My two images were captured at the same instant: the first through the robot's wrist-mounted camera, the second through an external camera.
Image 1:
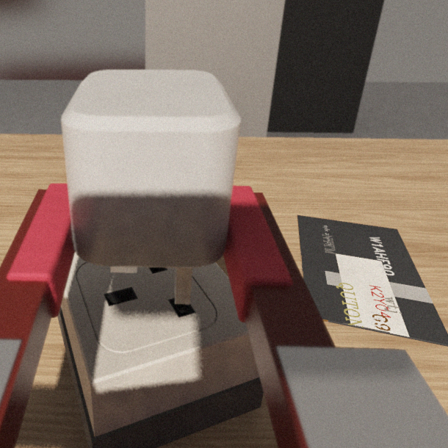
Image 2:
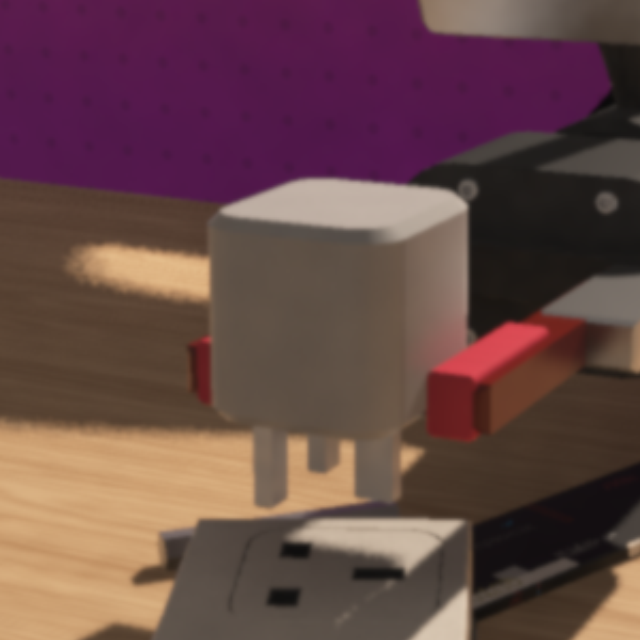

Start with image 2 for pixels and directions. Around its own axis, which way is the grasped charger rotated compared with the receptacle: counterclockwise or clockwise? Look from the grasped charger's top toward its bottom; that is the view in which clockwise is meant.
Clockwise

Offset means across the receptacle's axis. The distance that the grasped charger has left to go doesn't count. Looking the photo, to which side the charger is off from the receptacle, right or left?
Right

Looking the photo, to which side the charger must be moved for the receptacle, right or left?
Left

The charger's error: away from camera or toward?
Away from the camera.

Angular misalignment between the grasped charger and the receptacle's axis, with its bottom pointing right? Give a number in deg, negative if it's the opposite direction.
-1

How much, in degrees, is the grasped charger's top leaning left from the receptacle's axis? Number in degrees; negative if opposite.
-1

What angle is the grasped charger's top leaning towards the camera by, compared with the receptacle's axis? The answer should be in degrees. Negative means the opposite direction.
-2

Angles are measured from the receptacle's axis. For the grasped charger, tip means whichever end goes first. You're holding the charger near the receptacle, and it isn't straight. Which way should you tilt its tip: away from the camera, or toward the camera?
away
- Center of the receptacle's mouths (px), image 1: (142, 290)
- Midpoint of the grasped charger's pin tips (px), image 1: (148, 269)
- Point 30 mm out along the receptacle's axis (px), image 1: (141, 214)
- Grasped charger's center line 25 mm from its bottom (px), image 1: (149, 200)
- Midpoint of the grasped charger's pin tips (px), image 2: (342, 492)
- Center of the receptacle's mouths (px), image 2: (339, 573)
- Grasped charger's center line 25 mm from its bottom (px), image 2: (341, 367)
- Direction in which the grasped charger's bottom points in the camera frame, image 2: [-0.01, 0.97, 0.26]
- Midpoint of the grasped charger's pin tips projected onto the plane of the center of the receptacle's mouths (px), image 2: (343, 559)
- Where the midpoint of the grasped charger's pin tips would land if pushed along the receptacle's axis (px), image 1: (148, 304)
